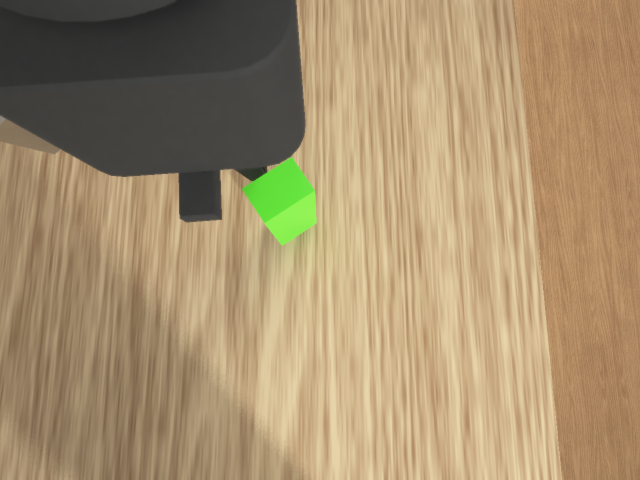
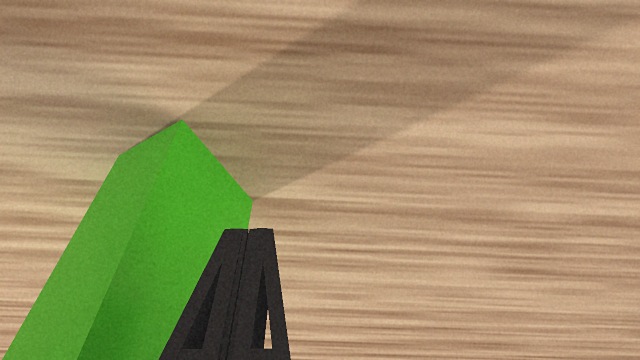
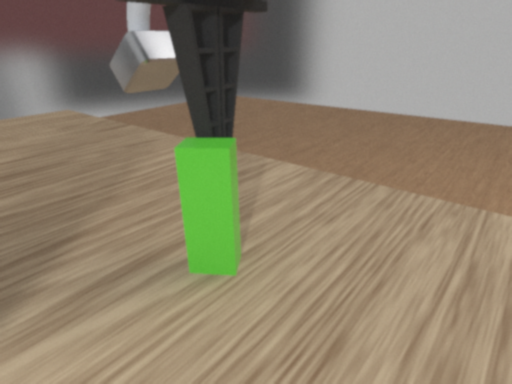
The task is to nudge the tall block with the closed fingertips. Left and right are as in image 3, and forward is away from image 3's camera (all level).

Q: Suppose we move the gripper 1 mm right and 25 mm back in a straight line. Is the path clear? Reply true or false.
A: false
